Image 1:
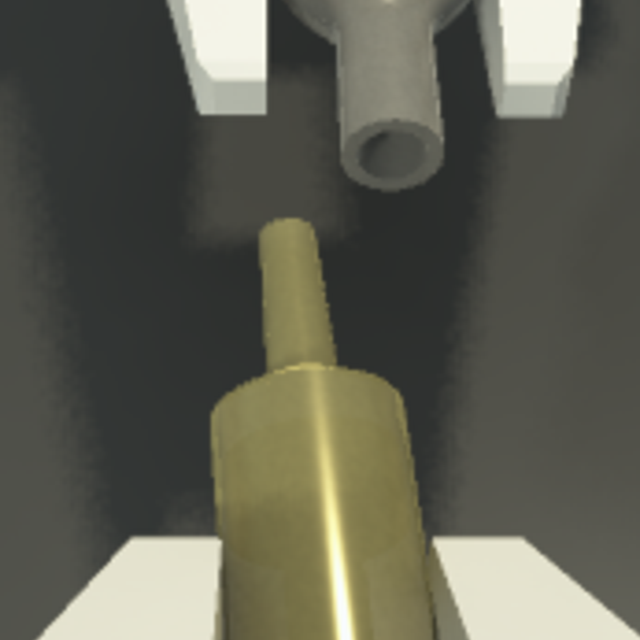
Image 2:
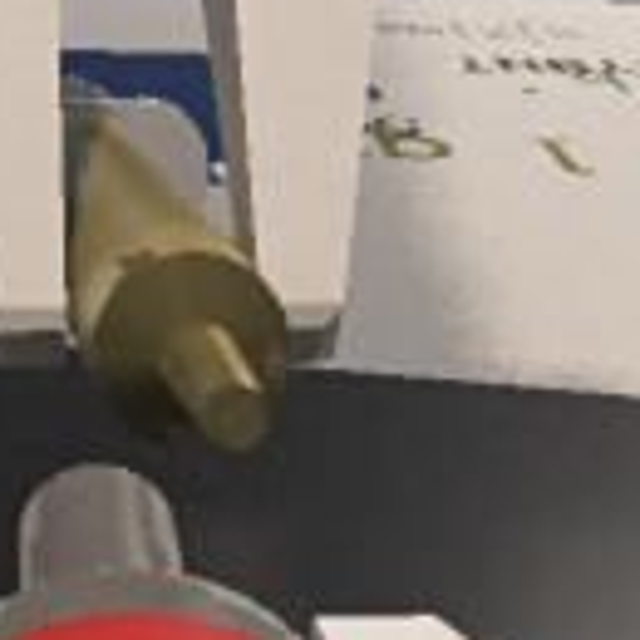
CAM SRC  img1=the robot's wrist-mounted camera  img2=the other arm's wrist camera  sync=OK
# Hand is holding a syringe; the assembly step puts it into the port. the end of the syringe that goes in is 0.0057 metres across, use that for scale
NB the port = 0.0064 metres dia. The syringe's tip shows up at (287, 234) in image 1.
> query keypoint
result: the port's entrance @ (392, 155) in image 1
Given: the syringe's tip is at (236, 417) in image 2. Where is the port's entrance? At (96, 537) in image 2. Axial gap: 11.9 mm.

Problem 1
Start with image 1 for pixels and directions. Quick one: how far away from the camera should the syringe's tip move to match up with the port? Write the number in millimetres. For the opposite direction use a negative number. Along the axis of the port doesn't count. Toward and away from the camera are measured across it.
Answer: 3.5

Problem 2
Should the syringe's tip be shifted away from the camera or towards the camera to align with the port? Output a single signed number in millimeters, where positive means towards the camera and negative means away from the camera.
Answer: -3.5

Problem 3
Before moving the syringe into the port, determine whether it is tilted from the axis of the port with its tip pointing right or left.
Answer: left

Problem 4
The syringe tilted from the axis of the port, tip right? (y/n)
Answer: no

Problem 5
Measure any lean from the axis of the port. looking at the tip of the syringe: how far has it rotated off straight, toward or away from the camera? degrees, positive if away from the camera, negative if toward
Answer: -5°
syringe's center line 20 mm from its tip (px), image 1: (310, 448)
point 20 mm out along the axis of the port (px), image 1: (405, 333)
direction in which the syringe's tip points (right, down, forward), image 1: [-0.10, -0.79, 0.61]
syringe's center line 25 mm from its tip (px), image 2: (174, 325)
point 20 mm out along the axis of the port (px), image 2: (84, 414)
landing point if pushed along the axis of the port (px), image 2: (258, 491)
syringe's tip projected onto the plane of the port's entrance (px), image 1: (286, 132)

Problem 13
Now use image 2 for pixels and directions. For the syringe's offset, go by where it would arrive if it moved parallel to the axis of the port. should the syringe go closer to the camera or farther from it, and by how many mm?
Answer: farther from the camera, 1.0 mm
